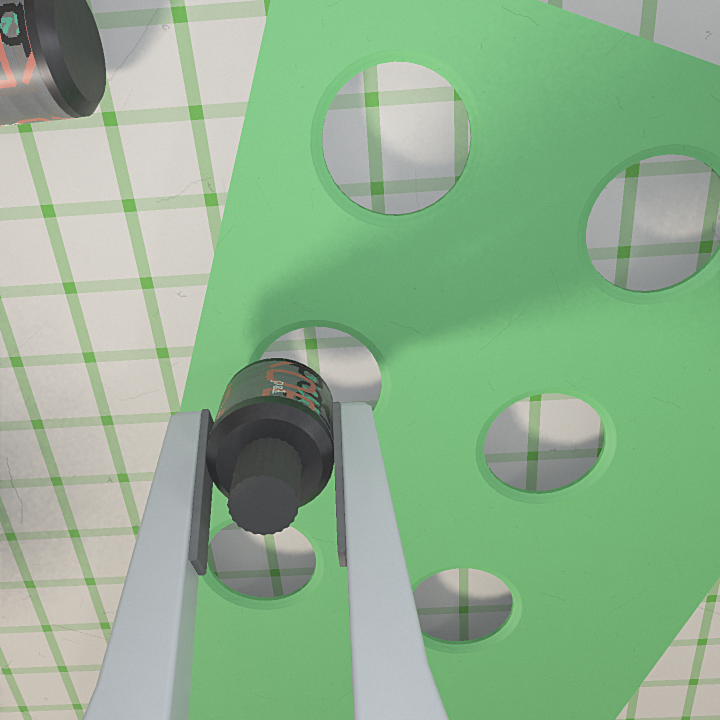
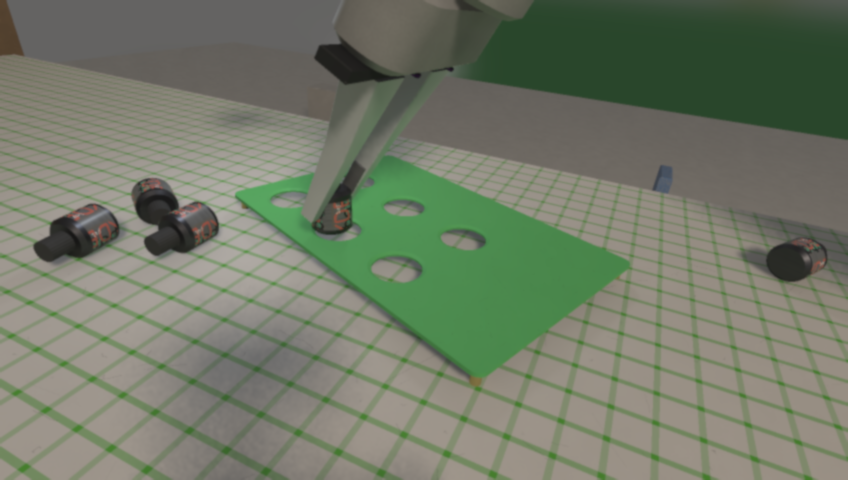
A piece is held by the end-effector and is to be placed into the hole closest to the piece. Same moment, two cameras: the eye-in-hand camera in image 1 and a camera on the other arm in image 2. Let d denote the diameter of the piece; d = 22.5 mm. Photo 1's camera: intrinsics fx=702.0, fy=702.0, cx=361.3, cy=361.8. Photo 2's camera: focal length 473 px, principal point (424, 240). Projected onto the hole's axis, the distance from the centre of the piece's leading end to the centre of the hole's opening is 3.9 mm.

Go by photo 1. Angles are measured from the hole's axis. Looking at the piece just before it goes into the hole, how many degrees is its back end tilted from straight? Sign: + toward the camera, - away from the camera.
+5°
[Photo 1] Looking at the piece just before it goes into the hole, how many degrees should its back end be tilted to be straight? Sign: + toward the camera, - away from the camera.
-5°
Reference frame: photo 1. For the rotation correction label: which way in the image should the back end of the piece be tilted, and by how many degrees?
Left, 2°
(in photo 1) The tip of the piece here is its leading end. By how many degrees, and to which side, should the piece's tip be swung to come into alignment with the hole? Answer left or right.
2 degrees, right
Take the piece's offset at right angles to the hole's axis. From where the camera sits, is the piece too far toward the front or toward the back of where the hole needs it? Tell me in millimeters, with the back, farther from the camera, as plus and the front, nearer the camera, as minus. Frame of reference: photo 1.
+3.5 mm
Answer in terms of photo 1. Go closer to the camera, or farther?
Closer.
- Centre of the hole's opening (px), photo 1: (318, 386)
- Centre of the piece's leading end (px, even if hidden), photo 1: (278, 404)
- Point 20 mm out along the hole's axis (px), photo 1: (311, 440)
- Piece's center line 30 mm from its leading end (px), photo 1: (266, 485)
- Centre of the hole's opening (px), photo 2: (338, 227)
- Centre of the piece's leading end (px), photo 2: (332, 228)
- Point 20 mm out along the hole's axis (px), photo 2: (337, 196)
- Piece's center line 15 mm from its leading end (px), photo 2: (331, 202)
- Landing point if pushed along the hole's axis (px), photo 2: (332, 234)
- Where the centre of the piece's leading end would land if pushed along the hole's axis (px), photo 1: (281, 395)
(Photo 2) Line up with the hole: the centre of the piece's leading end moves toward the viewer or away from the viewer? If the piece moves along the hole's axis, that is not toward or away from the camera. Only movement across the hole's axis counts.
Away
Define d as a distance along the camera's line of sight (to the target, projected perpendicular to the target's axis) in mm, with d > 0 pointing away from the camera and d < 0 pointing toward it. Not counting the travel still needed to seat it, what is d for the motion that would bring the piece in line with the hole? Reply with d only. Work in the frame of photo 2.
7.4
